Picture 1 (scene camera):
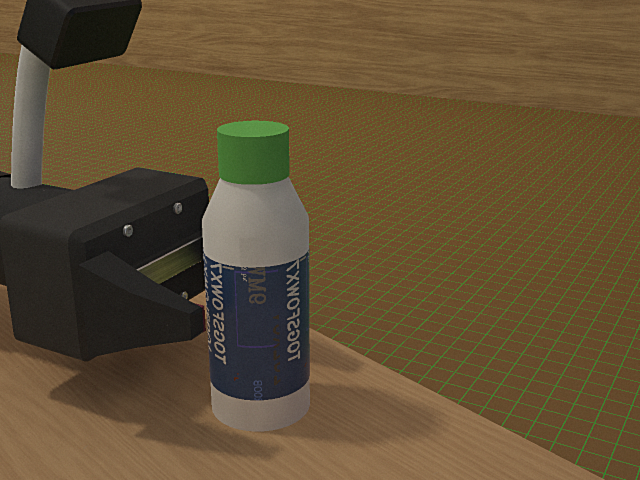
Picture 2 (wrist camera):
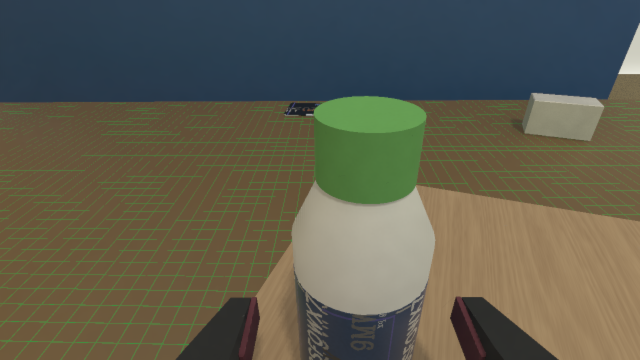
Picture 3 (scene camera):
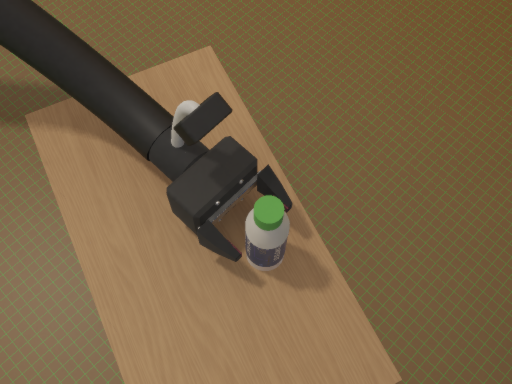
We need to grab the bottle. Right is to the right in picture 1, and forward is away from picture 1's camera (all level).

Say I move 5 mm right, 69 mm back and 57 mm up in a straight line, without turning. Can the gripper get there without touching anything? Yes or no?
No
